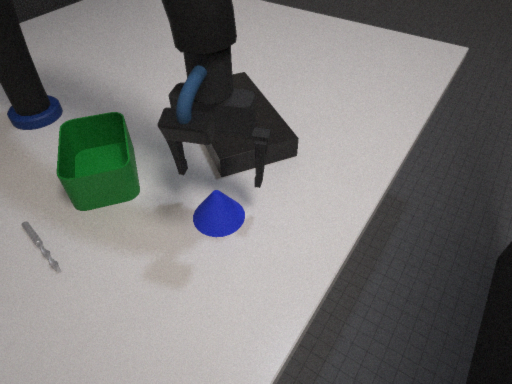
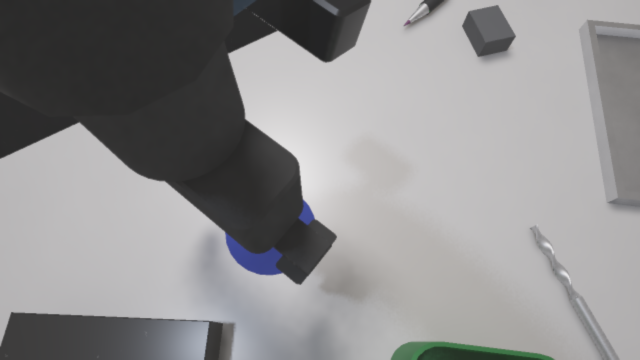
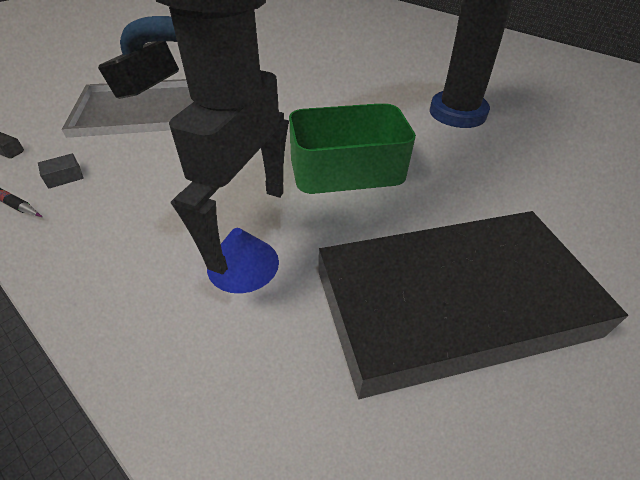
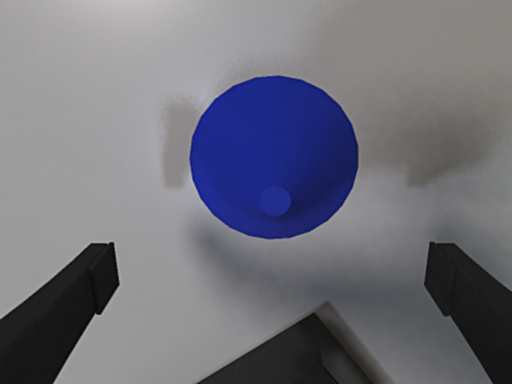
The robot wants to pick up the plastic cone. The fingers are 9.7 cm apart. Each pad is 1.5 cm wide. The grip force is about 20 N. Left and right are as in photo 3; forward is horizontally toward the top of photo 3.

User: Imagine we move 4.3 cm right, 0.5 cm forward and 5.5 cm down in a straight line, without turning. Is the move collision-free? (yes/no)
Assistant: yes
